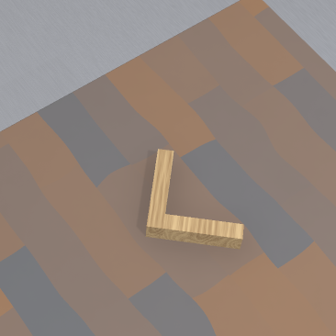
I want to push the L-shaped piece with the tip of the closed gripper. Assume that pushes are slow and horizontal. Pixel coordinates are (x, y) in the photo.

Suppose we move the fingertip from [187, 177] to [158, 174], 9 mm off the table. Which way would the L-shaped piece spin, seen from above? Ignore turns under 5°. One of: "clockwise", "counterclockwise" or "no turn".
counterclockwise
